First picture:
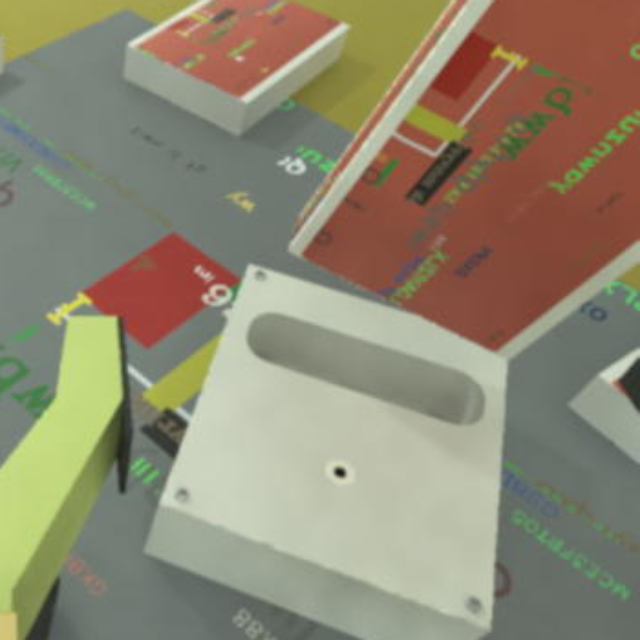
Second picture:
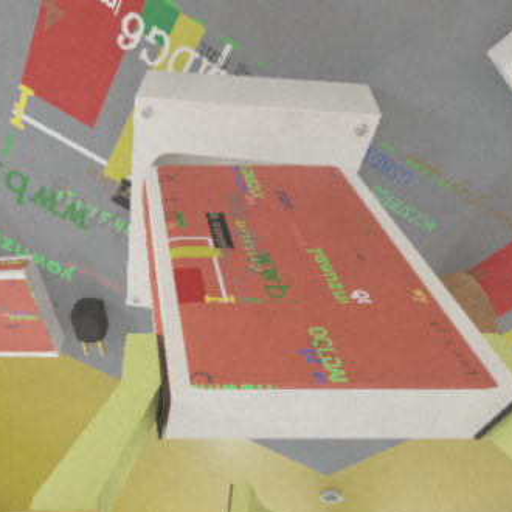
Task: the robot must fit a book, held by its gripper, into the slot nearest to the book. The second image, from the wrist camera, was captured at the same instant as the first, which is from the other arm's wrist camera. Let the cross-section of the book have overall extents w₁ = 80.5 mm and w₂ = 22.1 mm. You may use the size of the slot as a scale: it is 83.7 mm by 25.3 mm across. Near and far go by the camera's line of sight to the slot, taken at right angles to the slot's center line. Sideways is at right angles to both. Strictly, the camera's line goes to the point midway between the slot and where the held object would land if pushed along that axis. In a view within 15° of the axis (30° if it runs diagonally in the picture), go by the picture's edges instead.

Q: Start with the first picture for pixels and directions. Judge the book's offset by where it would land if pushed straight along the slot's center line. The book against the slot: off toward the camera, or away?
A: away

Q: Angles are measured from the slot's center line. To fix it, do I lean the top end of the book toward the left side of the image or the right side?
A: Left side
